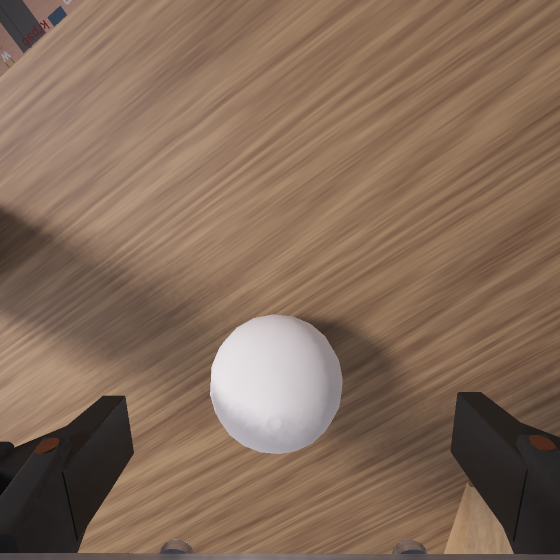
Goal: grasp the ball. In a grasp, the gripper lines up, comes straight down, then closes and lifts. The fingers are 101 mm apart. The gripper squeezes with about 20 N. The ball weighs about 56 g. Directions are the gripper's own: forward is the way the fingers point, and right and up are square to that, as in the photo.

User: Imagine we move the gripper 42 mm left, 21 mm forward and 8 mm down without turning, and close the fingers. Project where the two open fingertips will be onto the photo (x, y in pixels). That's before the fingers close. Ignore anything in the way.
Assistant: [52, 408] and [312, 406]

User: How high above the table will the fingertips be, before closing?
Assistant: 45 mm

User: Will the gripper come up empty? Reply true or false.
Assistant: true
